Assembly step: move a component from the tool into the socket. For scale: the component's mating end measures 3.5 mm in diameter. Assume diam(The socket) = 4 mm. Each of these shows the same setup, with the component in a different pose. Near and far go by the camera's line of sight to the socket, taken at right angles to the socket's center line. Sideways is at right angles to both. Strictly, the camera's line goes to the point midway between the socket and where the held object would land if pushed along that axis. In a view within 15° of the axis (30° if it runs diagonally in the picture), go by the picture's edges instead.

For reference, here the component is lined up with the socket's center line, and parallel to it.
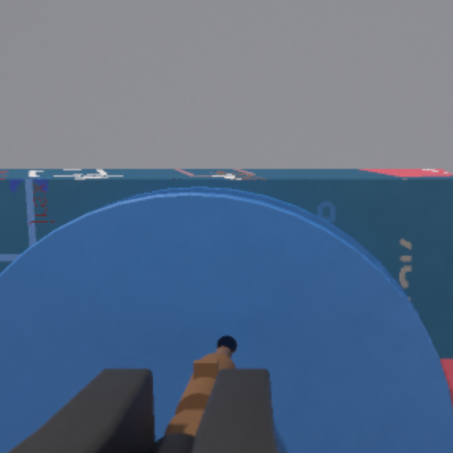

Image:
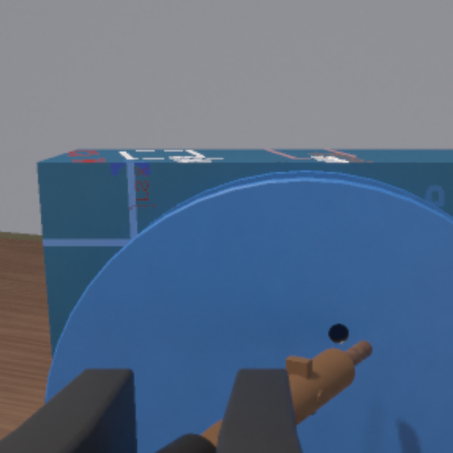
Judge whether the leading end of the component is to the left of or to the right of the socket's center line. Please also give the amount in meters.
0.005 m right

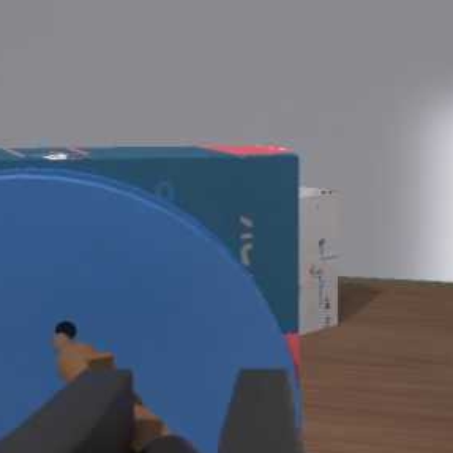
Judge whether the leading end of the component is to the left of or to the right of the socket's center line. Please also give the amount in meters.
0.000 m

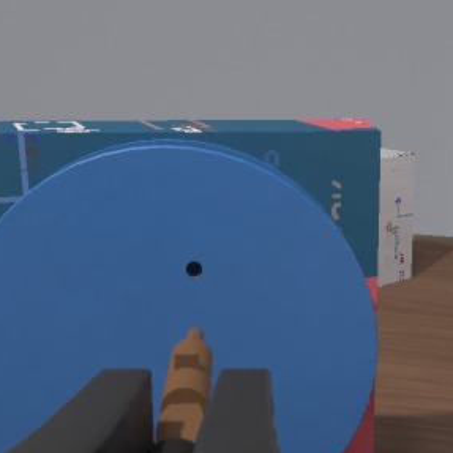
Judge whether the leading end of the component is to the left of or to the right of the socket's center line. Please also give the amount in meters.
0.003 m right

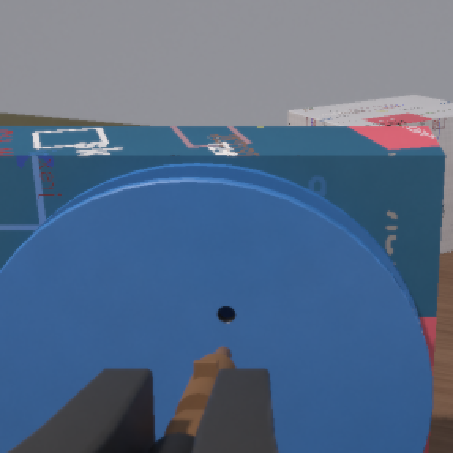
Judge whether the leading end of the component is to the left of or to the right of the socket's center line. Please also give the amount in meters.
0.001 m right

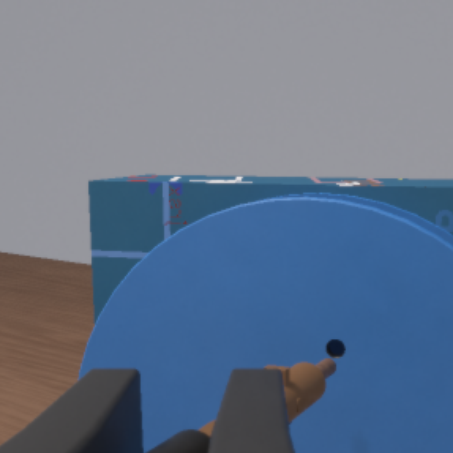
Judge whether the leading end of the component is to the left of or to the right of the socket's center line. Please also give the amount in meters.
0.001 m right

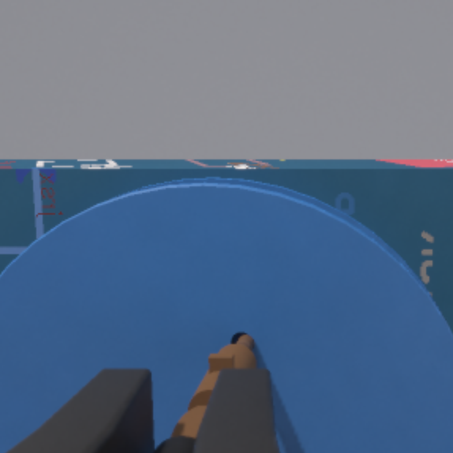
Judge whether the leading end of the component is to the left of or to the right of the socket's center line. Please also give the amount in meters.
0.001 m right

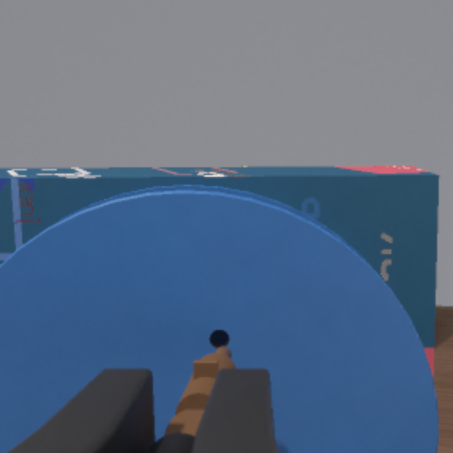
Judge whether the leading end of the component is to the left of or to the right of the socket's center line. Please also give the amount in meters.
0.001 m right
